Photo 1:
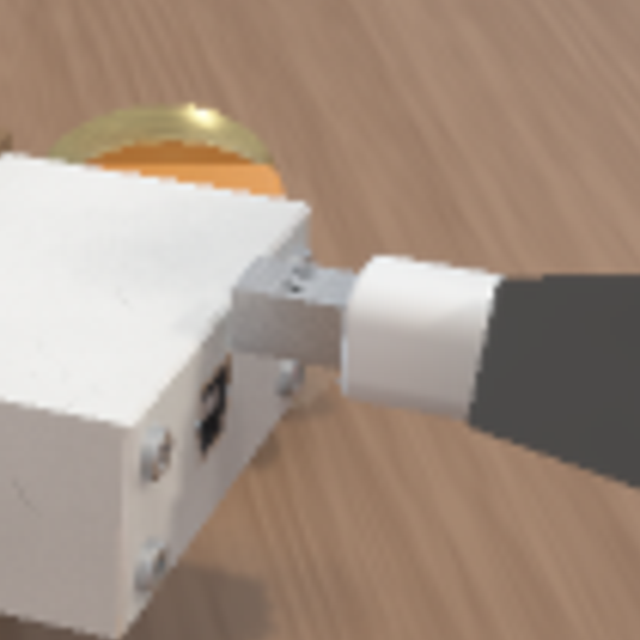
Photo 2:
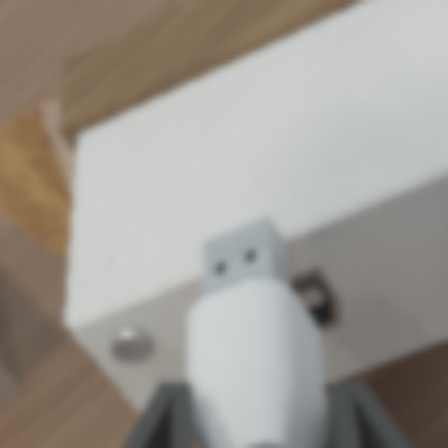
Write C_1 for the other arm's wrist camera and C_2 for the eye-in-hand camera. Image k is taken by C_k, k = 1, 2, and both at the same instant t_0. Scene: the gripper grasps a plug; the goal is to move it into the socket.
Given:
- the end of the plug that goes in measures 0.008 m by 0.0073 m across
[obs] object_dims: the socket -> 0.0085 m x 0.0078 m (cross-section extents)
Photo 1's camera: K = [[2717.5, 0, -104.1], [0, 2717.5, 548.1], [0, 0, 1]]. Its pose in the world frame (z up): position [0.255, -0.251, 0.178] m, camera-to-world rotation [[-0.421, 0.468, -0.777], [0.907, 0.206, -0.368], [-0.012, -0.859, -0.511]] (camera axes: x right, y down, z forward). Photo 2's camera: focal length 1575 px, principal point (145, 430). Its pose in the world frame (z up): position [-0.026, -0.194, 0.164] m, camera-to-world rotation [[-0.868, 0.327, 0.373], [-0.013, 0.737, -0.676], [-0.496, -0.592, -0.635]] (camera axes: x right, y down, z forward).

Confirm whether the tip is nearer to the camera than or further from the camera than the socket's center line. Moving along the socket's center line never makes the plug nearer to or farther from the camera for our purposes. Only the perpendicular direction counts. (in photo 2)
Nearer
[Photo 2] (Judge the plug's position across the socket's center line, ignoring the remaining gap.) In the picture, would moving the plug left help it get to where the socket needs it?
No
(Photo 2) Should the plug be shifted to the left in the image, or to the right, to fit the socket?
It should be shifted to the right.
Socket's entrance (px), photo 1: (212, 410)
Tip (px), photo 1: (240, 304)
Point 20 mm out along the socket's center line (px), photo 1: (406, 448)
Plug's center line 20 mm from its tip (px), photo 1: (439, 340)
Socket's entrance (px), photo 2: (296, 309)
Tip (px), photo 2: (250, 249)
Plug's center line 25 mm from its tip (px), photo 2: (258, 420)
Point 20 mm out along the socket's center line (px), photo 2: (305, 440)
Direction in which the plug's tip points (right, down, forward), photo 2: [0.01, -0.74, 0.68]
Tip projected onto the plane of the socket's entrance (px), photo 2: (249, 236)
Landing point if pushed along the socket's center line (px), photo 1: (219, 301)
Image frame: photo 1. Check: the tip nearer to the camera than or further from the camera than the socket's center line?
Nearer
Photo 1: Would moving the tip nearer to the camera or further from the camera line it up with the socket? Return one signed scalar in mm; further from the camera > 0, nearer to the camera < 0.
+5.5
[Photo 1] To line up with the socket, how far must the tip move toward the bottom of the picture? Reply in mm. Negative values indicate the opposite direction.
+10.8
